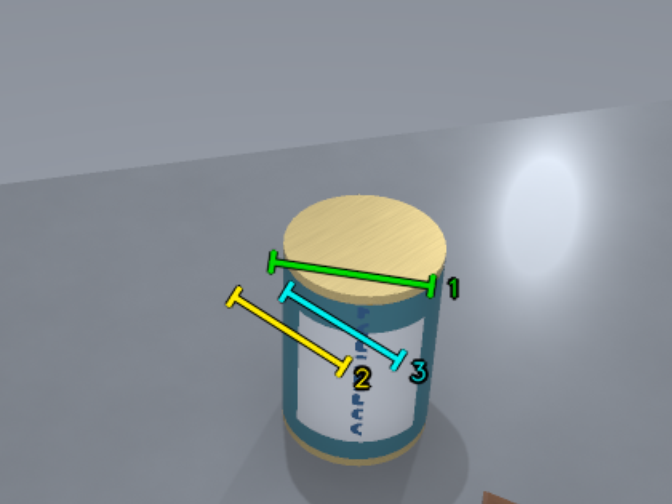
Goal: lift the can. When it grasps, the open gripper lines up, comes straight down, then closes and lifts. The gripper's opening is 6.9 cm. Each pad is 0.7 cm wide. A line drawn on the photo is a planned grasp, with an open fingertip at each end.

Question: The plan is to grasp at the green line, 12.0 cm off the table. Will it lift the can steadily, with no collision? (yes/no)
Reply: no
